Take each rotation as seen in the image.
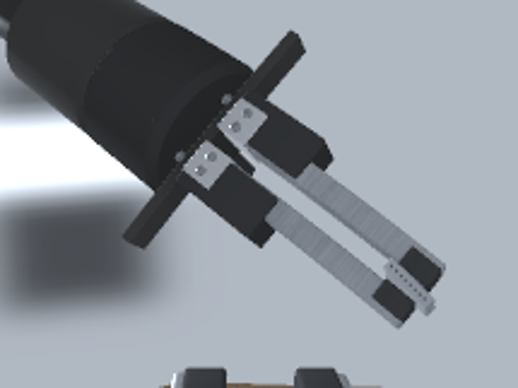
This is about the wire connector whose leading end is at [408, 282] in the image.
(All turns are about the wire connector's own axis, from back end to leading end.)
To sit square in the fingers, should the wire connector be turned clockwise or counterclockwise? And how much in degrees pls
6° counterclockwise

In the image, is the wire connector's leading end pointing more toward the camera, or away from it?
Toward
